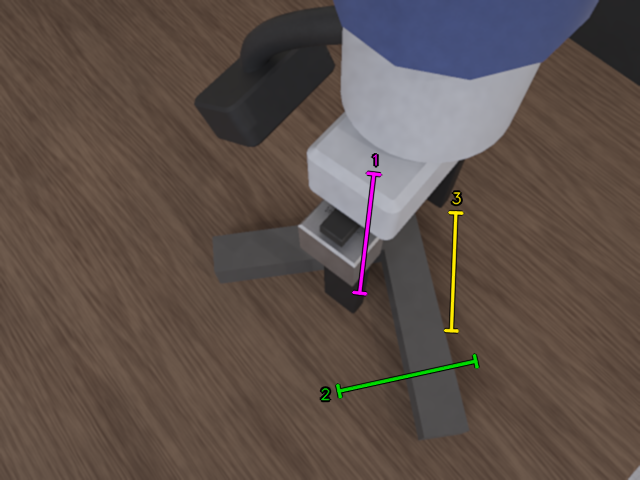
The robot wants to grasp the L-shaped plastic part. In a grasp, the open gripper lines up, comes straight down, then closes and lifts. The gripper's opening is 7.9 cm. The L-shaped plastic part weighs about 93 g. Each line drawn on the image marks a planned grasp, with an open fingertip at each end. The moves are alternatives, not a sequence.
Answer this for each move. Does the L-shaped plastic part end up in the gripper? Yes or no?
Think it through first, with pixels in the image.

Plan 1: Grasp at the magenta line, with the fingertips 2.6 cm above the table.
Open fingertips: (359, 293) and (373, 173)
Way in: clear.
Between the pads: nothing. They close 0.7 cm short of it.
Answer: No

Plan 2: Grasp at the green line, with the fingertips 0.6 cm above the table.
Open fingertips: (339, 391) and (475, 361)
Way in: clear.
The fingers overlap it by 1.4 cm from their tips.
Width at the pads: 2.5 cm
Once gripped, the pads press on it head-on.
Weight: about 93 g
Center of mass: (362, 286), 6.0 cm horizontally from the middle of where it's gripped
The pads can hold that.
Answer: Yes
